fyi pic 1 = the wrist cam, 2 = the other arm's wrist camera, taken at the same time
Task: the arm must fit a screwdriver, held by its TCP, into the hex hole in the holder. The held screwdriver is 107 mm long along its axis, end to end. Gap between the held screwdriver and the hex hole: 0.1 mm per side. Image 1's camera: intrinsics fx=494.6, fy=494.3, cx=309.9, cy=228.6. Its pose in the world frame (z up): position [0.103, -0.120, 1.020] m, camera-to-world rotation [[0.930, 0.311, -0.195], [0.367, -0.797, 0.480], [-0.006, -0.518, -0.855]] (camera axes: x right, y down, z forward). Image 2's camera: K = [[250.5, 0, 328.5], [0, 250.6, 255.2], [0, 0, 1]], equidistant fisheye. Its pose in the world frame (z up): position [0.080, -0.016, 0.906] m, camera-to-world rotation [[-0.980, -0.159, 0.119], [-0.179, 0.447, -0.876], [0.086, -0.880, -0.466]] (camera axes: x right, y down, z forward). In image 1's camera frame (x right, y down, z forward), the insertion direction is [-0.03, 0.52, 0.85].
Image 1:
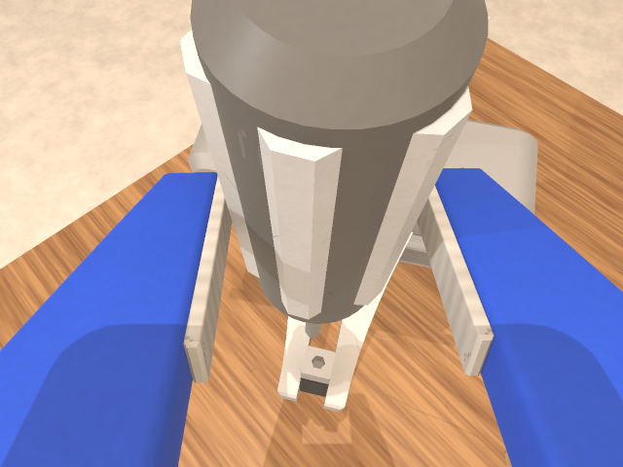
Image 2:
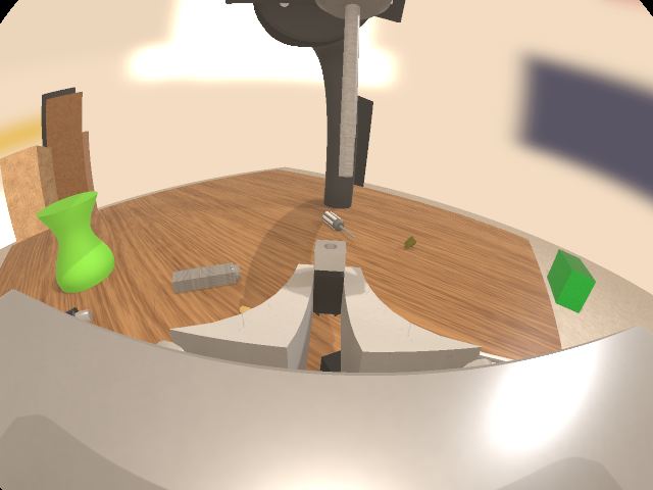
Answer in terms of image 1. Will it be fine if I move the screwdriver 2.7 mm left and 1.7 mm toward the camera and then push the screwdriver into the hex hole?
Not yet. That move goes the wrong way. Tilt the screwdriver's rear end 7.5 degrees away from the camera, pivoting on its tip. Turn it 19.5 degrees clockwise, as seen from its rear end. Shift the screwdriver 2.7 mm right and 1.7 mm toward the camera. Then push it straight in.
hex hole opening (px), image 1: [318, 362]
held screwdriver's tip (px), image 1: [312, 331]
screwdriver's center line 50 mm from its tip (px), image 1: [318, 266]
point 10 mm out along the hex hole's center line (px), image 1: [320, 351]
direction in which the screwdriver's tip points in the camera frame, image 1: [-0.01, 0.41, 0.91]
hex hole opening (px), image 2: [330, 246]
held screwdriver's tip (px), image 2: [345, 176]
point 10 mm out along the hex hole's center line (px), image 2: [332, 213]
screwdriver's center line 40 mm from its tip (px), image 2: [351, 33]
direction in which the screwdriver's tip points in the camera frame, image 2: [-0.04, 0.93, 0.36]
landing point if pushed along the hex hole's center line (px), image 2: [340, 249]
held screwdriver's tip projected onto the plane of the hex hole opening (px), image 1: [310, 355]

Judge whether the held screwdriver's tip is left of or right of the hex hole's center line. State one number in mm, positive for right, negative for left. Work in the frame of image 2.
2.9

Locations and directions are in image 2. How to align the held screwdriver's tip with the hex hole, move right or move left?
left
